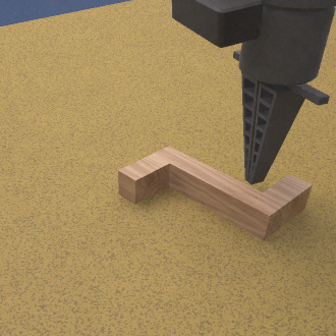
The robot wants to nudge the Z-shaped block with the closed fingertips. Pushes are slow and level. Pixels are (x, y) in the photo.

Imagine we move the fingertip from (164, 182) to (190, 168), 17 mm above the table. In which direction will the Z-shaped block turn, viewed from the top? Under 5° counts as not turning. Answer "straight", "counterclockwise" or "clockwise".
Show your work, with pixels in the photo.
In the photo, it goes mostly right.
The center of mass is at (212, 189). Projected to the push's height, it's at (213, 185).
The push's line passes above the center of mass.
Pushing right, above the center of mass, turns it clockwise.
Answer: clockwise
